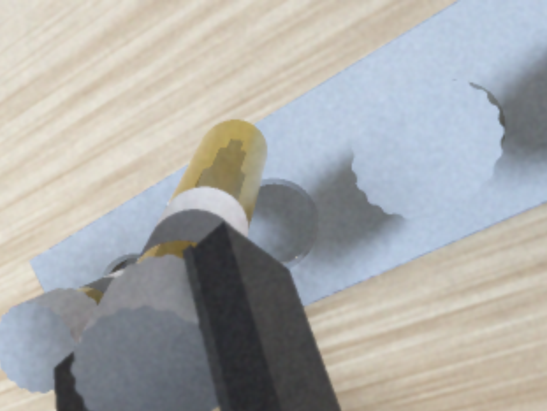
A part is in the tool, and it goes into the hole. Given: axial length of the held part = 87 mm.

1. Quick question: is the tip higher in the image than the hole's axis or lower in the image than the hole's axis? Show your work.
Tip at (232, 153), hole at (269, 227)
Gap along the axis ≈ 2.9 mm
Pushed straight in, it lands at (236, 153)
Its miss has a component of 72.5 px toward the top of the picture
Scale that way ≈ 5.26 px/mm
Offset = 72.5 / 5.26 = 13.8 mm
=> higher
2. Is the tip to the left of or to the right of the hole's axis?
left
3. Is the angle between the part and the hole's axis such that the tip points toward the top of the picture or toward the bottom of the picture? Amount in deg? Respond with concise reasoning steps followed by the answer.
Tip at (232, 153)
50 mm back along its center line: (195, 247)
If it were straight, that would be at (138, 169)
The difference has a component of 76.8 px toward the bottom of the picture
At about 7.22 px/mm, that's 76.8 / 7.22 = 10.6 mm
Its back end leans asin(10.6 / 50) = 12° that way, so its tip points toward the top of the picture
=> up, 12°
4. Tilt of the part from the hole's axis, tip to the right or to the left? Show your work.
Tip at (232, 153)
50 mm back along its center line: (195, 247)
If it were straight, that would be at (138, 169)
The difference has a component of 58.9 px to the right
At about 6.7 px/mm, that's 58.9 / 6.7 = 8.8 mm
Its back end leans asin(8.8 / 50) = 10° that way, so its tip points to the left
=> left
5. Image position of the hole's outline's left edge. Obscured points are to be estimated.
(228, 224)
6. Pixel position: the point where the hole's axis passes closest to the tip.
(265, 228)
